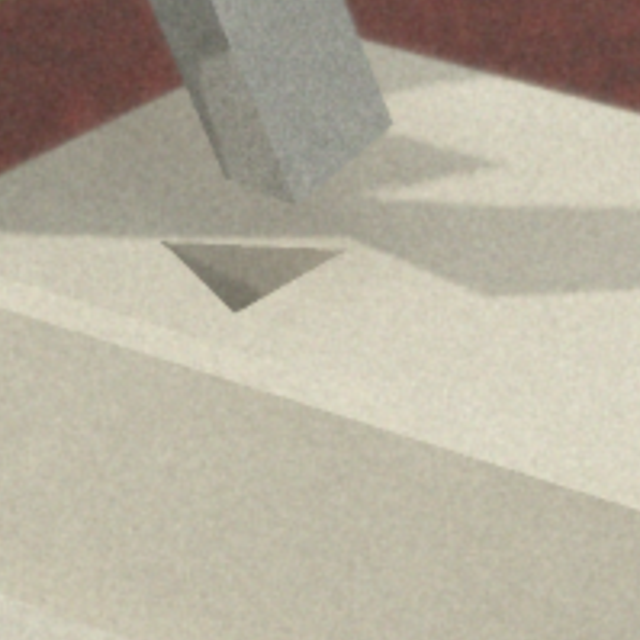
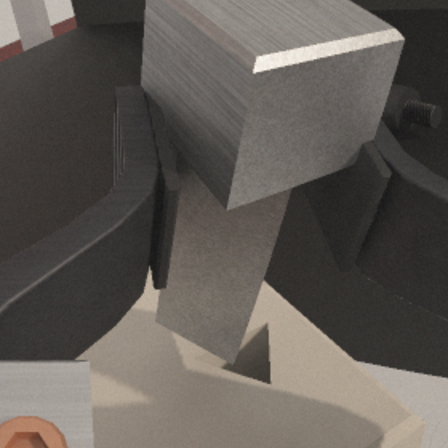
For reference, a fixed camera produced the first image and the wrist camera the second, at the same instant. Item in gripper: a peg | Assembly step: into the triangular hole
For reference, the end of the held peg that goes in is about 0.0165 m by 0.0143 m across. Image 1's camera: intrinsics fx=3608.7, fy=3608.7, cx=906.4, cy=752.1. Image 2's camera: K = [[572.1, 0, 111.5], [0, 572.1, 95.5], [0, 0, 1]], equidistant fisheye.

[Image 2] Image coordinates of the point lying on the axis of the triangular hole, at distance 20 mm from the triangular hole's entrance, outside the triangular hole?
(231, 274)
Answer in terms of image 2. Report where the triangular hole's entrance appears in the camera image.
(243, 354)
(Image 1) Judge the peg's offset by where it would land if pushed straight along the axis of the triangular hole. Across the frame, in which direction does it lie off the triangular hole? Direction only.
right
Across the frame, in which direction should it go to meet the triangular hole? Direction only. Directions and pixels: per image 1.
left
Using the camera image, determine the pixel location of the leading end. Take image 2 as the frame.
(207, 325)
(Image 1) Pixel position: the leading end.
(305, 169)
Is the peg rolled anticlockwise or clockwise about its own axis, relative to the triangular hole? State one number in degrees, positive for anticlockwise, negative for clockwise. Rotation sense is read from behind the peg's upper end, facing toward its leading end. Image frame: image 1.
2.4
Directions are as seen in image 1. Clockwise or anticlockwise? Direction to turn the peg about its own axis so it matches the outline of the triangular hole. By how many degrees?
Clockwise, 2.4 degrees
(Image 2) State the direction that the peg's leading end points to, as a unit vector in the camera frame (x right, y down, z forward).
[-0.02, 0.84, 0.55]
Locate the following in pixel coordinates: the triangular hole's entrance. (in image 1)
(247, 267)
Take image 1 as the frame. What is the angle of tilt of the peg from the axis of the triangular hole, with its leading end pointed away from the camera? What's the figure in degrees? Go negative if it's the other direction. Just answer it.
-5.1
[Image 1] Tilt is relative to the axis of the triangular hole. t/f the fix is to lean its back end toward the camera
true
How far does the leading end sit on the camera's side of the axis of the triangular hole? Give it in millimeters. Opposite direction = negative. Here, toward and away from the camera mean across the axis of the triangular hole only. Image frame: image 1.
-2.4
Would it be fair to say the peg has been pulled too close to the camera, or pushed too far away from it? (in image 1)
pushed
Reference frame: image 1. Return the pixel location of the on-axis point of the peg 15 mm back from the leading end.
(242, 16)
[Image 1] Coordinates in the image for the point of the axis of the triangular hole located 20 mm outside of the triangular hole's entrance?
(240, 59)
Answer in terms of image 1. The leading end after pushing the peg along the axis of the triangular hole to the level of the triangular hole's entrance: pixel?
(307, 256)
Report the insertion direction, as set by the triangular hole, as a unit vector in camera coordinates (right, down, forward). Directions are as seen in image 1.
[-0.06, 0.85, 0.53]
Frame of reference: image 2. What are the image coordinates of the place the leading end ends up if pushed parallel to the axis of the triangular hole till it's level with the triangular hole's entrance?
(213, 357)
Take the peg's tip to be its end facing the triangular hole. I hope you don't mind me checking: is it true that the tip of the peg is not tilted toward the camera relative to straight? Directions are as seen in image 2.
Yes
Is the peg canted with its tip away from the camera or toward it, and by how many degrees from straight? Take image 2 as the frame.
Tip away from the camera, 14.9°
